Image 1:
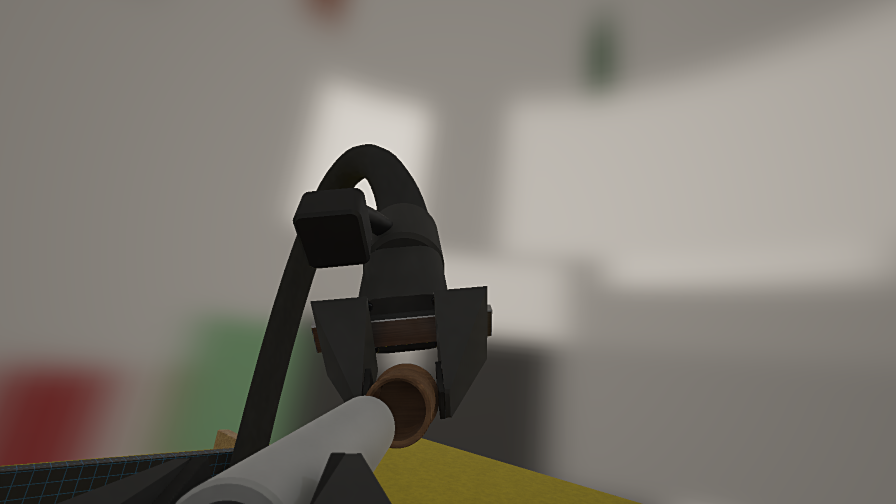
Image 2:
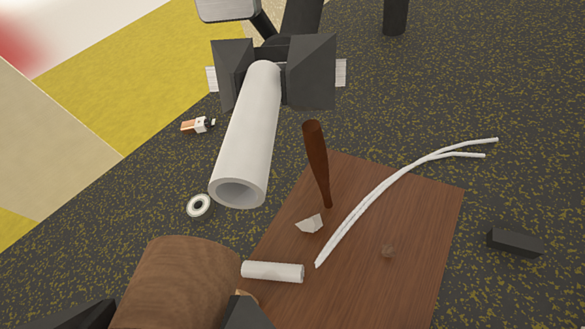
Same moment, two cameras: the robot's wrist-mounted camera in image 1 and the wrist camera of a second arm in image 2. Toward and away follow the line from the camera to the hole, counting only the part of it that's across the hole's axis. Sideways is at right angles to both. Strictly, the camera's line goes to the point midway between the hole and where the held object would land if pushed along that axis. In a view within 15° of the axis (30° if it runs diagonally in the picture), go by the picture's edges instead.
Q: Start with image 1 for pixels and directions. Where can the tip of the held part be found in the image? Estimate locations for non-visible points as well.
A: [363, 428]
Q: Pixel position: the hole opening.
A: [396, 410]
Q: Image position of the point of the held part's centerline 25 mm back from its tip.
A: [337, 453]
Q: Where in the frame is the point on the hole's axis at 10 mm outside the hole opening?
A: [392, 417]
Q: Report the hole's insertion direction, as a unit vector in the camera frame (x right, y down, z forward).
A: [0.03, 0.18, 0.98]
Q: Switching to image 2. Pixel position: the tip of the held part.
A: [236, 194]
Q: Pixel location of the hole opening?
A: [196, 255]
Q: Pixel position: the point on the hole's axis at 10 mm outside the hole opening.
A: [206, 222]
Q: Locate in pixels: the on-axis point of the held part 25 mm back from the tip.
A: [249, 140]
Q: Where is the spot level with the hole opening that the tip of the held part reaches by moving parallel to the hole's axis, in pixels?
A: [220, 256]
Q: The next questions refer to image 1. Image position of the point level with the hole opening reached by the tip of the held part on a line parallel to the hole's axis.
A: [377, 412]
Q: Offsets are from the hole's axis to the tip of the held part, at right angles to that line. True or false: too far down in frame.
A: True
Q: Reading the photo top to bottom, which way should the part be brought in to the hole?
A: Toward the top
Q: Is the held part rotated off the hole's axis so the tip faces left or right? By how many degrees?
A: 0 deg
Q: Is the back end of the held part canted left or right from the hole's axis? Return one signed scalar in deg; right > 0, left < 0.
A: 0
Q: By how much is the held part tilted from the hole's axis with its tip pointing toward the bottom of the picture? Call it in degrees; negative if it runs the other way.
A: 2
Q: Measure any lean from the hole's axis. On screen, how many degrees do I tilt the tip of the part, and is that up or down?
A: 2°, up
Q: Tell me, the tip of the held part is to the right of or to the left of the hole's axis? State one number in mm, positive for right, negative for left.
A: -7
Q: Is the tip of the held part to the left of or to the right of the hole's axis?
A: Left
